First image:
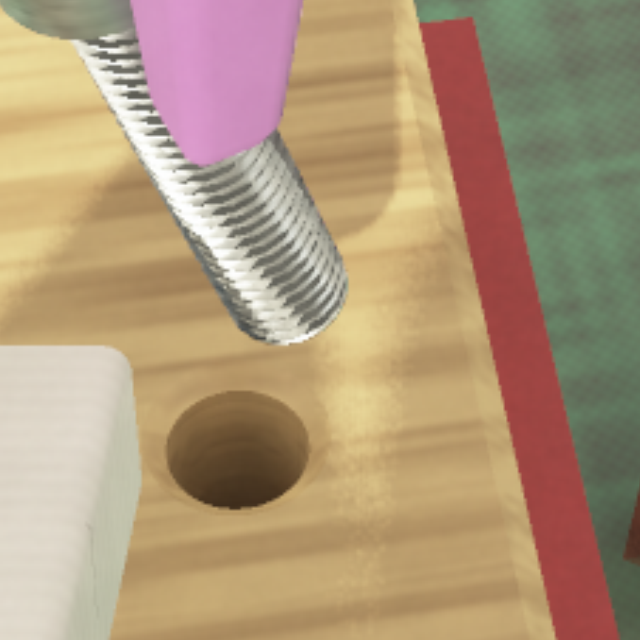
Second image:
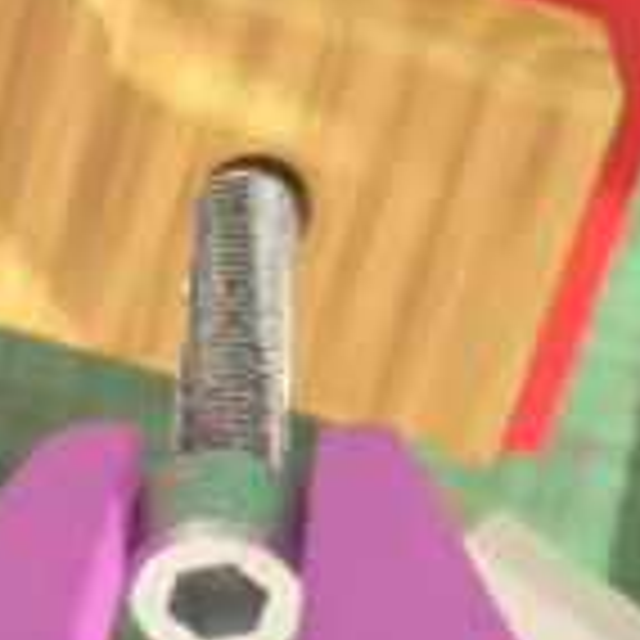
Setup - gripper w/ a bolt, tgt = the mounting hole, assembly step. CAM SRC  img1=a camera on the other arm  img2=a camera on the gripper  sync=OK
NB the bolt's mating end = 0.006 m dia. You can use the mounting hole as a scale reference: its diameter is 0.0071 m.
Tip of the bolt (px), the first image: (289, 293)
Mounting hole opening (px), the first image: (236, 436)
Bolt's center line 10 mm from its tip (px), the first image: (231, 185)
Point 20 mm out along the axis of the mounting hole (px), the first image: (213, 181)
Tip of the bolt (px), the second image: (245, 210)
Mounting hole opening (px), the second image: (255, 212)
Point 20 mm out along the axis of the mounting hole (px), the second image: (233, 322)
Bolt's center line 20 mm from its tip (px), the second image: (230, 415)
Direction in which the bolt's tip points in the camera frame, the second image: [0.00, -0.64, 0.77]
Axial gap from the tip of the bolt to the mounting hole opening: 9.9 mm
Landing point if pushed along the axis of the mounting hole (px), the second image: (255, 161)
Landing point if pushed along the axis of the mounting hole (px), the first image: (297, 413)

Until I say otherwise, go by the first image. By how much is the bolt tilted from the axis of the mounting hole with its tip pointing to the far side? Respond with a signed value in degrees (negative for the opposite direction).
6.5

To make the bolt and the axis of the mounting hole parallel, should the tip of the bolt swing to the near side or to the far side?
Near side

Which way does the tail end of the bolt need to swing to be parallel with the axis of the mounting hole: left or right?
Right

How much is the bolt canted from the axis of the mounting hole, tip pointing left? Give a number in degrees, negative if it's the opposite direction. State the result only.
-13.3

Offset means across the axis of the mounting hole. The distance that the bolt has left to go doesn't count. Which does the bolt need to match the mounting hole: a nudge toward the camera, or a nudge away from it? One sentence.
It needs a nudge toward the camera.

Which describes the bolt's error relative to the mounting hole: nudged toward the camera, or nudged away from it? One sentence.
It's nudged away from the camera.
